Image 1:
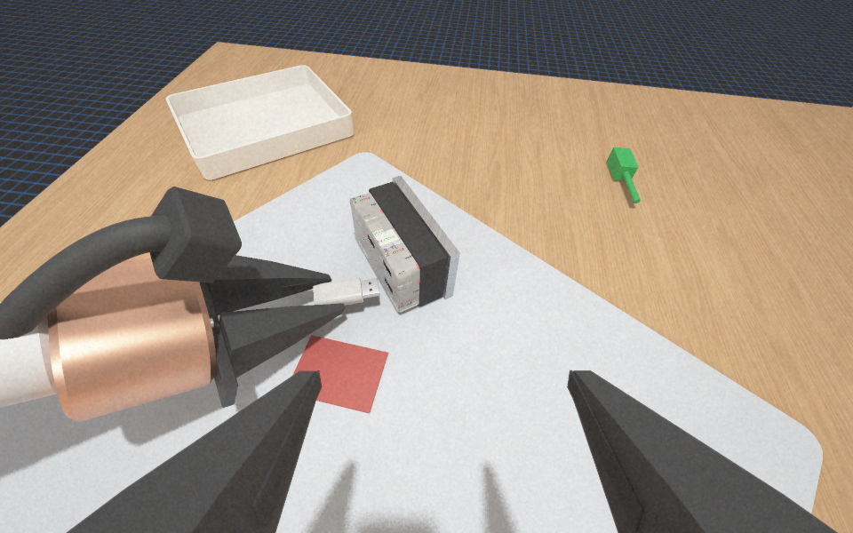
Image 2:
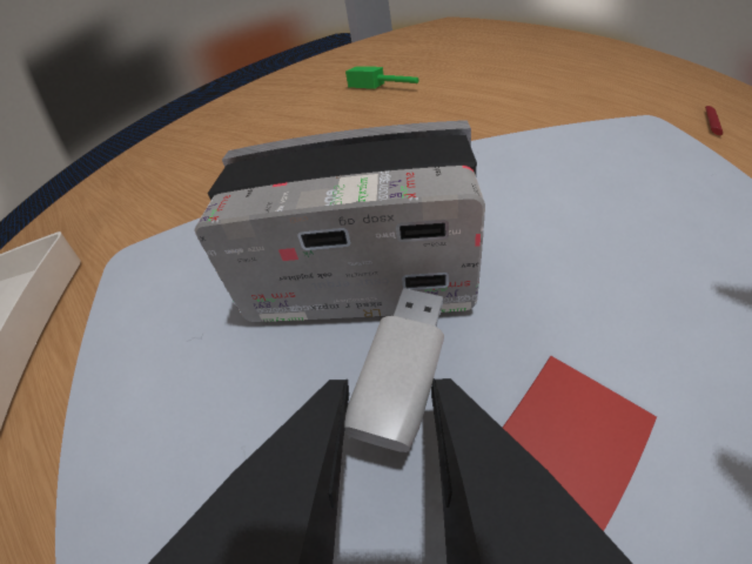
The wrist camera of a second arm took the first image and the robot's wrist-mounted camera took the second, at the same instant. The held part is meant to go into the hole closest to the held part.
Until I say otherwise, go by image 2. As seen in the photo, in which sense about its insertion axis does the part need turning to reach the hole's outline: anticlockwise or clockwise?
anticlockwise
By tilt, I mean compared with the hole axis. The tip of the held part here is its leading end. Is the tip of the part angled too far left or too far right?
Too far right
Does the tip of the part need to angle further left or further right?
Further left
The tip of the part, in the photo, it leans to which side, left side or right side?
right
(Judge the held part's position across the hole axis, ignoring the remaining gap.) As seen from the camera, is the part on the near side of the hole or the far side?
near
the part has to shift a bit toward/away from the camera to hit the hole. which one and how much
away, 1 mm
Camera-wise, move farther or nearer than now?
Farther
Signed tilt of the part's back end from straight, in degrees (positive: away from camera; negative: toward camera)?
+2°
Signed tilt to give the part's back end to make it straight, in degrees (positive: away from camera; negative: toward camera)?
-2°
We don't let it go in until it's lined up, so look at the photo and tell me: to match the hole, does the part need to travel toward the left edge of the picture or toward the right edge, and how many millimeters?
Toward the right edge, 1 mm
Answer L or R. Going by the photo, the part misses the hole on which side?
L
